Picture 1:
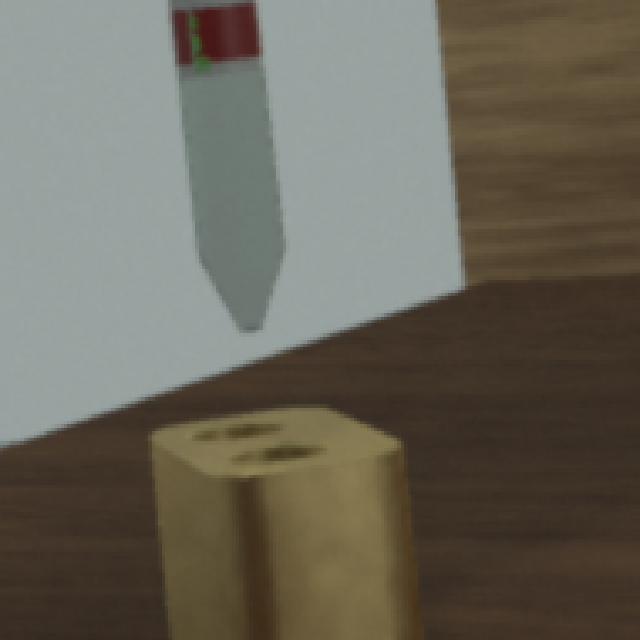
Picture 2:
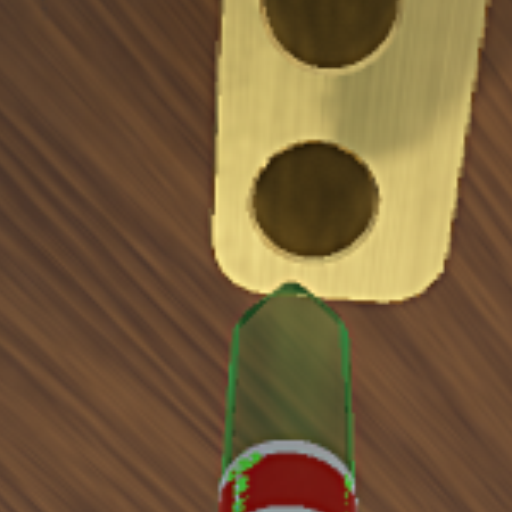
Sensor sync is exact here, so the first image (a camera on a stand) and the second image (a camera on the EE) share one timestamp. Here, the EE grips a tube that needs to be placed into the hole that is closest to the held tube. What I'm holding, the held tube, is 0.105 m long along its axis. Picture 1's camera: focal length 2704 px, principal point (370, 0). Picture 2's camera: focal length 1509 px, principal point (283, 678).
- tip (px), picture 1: (250, 330)
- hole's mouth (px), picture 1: (277, 451)
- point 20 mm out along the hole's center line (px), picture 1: (267, 354)
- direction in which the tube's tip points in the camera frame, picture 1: [0.11, 0.99, 0.02]
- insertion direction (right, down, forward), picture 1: [0.10, 0.99, 0.02]
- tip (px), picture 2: (291, 294)
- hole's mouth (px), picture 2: (313, 204)
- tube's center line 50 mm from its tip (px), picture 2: (287, 486)
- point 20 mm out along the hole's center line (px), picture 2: (315, 263)
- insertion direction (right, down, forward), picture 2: [0.00, -0.69, 0.73]
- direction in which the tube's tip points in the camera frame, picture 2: [0.01, -0.69, 0.73]
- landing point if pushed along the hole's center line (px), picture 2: (290, 216)
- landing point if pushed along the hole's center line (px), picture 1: (263, 456)
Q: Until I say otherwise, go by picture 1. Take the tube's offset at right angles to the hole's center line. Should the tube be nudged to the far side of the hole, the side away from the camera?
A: Yes
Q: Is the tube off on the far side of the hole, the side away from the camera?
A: No
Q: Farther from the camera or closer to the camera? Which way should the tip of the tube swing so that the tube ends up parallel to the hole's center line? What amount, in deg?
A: 0°
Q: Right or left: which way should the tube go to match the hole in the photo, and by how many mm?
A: Right, 3 mm
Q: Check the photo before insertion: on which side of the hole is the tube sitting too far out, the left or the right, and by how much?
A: The left, 3 mm
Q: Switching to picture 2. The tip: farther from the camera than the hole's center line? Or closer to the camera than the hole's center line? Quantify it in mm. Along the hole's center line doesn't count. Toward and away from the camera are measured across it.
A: farther, 2 mm
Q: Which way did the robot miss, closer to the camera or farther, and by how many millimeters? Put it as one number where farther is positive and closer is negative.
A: +2 mm
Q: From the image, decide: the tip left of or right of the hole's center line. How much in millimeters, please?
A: left, 4 mm
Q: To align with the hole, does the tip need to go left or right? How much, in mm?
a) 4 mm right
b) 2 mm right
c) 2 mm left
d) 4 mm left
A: a
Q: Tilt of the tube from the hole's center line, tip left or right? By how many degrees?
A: right, 1°
